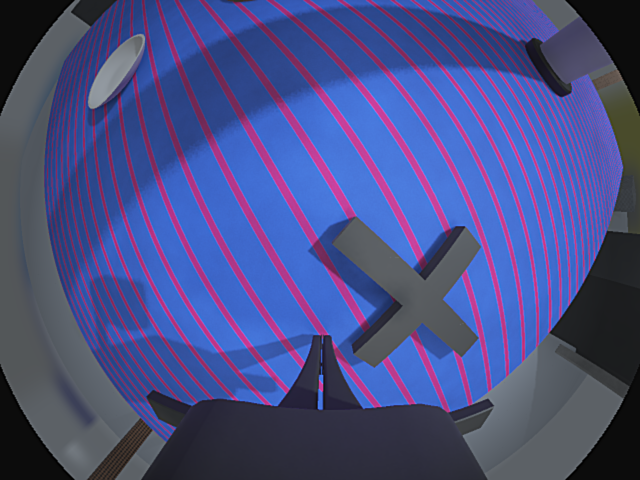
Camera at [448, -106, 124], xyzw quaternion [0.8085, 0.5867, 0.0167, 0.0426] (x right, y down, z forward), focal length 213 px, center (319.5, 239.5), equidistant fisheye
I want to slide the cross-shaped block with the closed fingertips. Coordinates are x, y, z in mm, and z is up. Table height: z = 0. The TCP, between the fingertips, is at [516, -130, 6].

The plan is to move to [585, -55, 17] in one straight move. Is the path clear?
No
